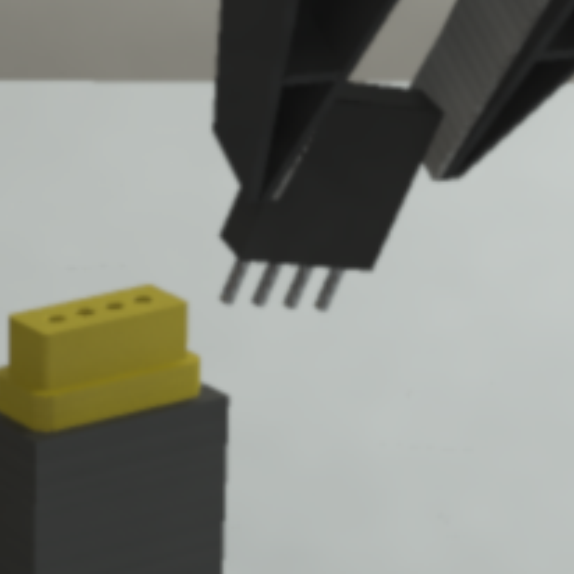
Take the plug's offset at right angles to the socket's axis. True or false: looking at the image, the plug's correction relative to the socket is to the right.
False
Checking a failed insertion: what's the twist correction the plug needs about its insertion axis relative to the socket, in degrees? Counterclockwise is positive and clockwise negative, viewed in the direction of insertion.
7°
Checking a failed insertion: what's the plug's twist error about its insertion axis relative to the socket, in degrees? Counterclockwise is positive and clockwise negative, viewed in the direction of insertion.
-7°
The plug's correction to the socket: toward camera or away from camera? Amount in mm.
Away from camera, 32 mm.
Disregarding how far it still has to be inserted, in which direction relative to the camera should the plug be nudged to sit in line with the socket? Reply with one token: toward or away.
away
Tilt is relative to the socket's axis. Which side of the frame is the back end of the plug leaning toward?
Right
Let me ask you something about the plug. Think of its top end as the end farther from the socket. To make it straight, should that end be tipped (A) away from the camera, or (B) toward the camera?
A
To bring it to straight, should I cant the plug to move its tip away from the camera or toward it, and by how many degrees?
Tip toward the camera, 8°
